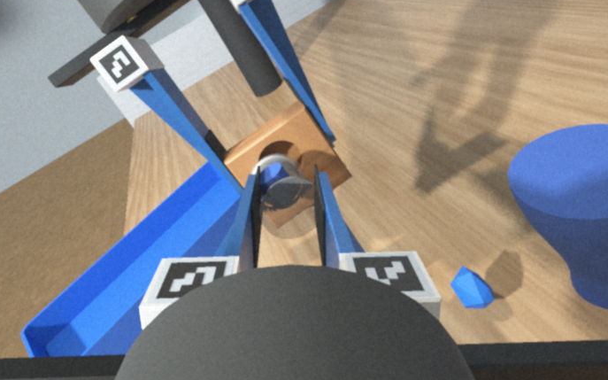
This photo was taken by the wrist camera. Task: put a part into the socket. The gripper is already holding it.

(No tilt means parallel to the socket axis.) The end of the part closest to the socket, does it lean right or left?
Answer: It leans left.
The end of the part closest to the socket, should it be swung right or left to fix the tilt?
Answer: It should be swung right.
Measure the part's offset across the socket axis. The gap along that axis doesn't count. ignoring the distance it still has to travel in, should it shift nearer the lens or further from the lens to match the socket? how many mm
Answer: nearer the lens, 2 mm
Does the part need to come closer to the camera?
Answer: Yes.
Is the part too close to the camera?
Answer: No.
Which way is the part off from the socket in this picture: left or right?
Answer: left
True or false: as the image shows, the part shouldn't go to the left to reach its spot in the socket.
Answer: True
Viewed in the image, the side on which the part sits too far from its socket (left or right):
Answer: Left
